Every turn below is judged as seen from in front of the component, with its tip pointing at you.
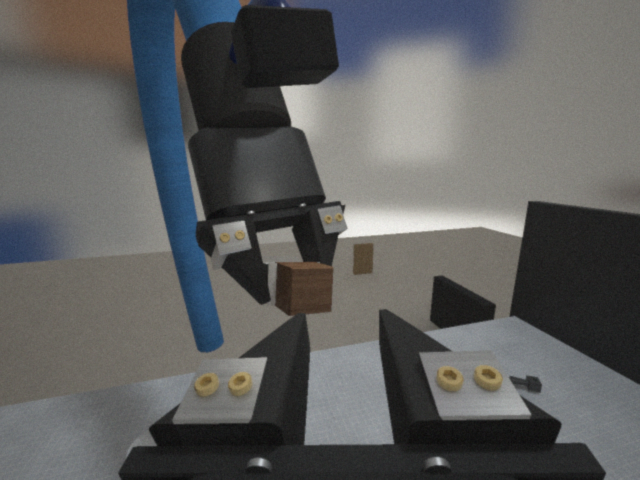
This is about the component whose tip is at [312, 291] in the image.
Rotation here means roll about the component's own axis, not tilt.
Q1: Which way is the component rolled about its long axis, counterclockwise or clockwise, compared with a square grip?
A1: clockwise
